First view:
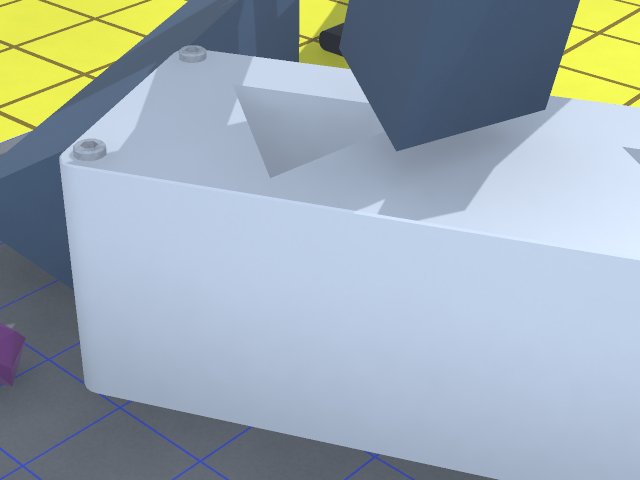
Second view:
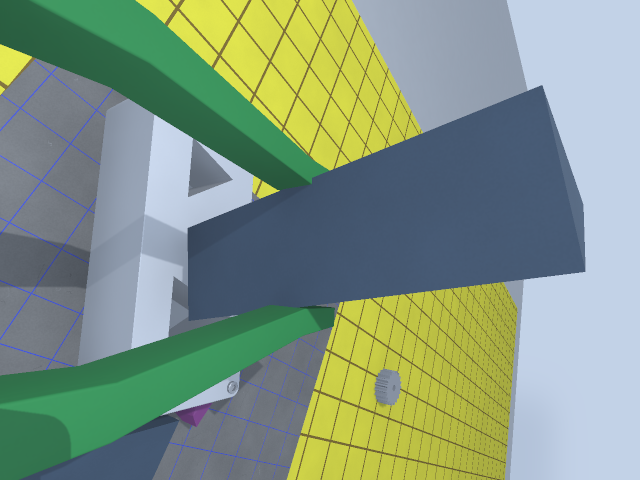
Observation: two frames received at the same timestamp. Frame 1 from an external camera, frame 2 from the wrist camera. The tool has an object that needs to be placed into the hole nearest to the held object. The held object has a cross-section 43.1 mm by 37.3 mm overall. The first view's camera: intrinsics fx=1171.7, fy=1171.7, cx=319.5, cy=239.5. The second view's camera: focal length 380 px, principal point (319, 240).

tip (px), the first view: (427, 100)
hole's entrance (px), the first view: (311, 122)
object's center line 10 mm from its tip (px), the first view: (439, 52)
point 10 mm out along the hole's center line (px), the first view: (312, 75)
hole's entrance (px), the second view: (193, 322)
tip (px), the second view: (211, 274)
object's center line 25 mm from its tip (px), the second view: (244, 266)
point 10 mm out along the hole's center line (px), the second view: (205, 324)
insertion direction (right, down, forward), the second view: [-0.79, 0.03, 0.62]
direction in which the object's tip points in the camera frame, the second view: [-0.76, 0.20, 0.62]
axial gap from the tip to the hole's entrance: 9 mm
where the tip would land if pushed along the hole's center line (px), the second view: (200, 273)
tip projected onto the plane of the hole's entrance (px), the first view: (424, 142)

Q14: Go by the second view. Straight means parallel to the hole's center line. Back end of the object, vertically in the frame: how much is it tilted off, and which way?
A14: 9°, up

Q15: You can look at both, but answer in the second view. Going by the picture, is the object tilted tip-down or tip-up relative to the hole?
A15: tip-down

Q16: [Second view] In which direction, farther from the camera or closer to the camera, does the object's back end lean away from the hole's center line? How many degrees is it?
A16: 3 degrees closer

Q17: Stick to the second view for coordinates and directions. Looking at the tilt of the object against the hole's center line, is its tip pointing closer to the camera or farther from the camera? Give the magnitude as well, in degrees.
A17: 3 degrees farther

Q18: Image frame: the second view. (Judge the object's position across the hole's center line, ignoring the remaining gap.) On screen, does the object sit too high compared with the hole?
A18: Yes

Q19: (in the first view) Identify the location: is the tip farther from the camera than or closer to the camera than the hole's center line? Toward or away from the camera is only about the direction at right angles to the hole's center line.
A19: closer

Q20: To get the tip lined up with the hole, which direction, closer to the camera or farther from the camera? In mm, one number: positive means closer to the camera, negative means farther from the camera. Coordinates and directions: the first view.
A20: -8

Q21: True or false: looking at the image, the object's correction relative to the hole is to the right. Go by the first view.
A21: False
